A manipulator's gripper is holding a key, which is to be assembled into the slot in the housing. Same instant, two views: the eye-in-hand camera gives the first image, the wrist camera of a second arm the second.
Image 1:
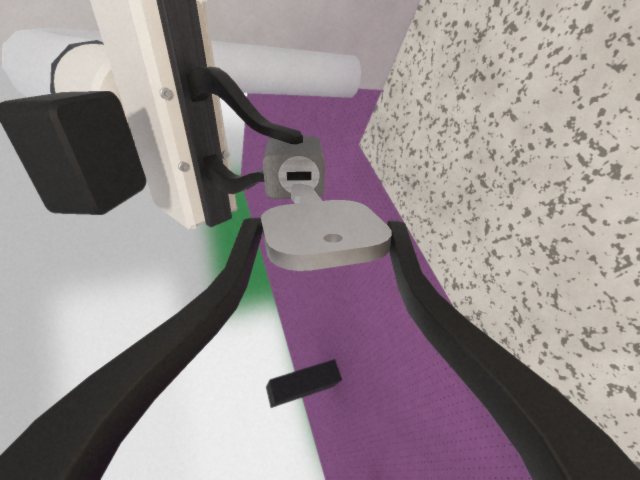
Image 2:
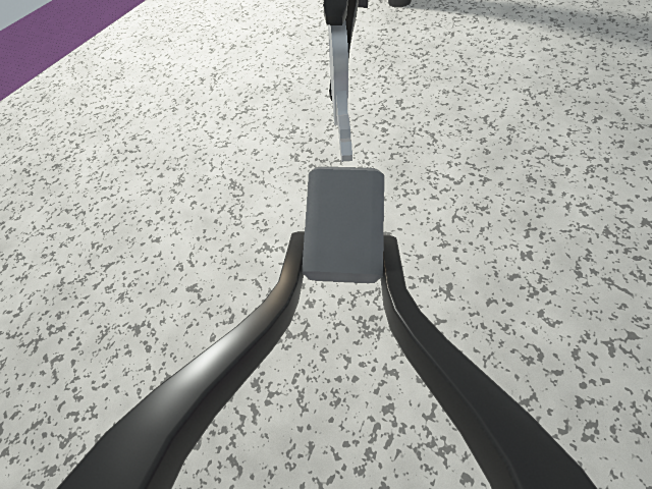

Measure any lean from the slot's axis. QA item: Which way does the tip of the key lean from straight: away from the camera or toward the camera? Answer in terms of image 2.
The tip leans 11° toward the camera.

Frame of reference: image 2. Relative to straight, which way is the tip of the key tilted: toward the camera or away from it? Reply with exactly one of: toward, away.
toward

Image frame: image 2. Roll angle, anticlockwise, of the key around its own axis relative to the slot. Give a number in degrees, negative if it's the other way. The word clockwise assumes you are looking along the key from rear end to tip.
0

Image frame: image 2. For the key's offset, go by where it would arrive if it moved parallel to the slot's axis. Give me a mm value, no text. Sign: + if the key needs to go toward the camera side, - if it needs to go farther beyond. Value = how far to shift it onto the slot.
-0.8

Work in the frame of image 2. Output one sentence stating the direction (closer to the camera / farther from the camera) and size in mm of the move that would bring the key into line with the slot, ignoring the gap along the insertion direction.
Move it 0.8 mm farther from the camera.

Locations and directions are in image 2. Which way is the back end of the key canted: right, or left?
It's canted left.

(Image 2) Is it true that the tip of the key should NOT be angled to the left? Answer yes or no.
no
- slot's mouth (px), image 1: (299, 176)
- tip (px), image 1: (296, 187)
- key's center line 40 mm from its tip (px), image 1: (332, 245)
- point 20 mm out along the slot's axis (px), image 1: (299, 203)
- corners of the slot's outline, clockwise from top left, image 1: (286, 171), (311, 171), (311, 180), (286, 180)
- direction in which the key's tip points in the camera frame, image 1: [-0.25, -0.44, 0.86]
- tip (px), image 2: (347, 158)
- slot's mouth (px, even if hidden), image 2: (341, 186)
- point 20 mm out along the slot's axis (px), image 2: (344, 110)
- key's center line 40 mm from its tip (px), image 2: (335, 43)
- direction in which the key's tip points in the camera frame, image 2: [0.06, 0.92, -0.39]
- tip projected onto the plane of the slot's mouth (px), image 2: (345, 185)
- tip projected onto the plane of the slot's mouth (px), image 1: (296, 179)

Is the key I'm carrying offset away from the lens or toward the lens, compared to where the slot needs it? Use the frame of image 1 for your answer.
It's offset away from the lens.

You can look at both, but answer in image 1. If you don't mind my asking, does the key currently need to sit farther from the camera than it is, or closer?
closer
